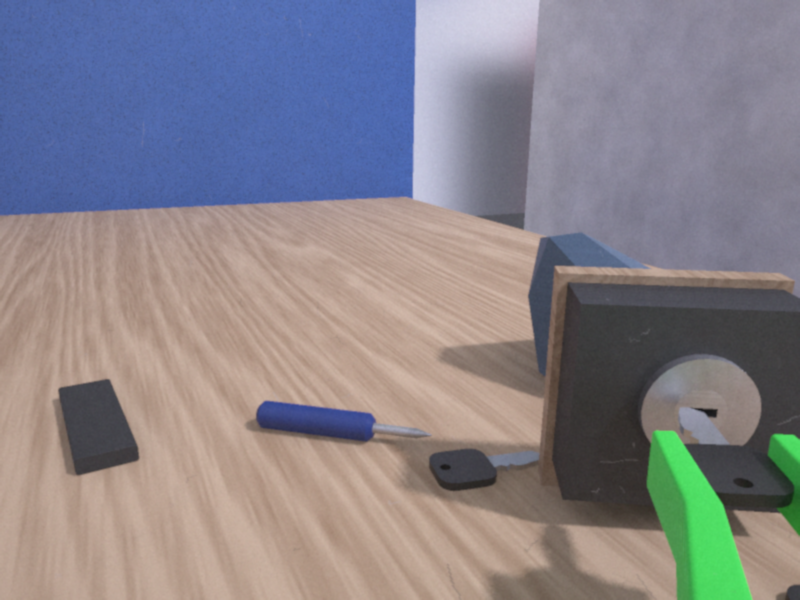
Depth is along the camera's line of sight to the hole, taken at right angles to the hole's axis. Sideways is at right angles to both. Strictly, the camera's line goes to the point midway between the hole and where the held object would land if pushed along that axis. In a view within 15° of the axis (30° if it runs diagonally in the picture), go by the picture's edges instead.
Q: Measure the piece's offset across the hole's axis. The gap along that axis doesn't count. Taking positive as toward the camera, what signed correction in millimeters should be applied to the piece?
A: -5 mm
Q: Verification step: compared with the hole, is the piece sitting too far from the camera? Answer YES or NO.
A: NO
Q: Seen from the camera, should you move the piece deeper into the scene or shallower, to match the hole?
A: Deeper
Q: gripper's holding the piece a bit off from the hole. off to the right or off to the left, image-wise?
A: to the left
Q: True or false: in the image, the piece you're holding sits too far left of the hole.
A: True
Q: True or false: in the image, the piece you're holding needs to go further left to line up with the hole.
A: False
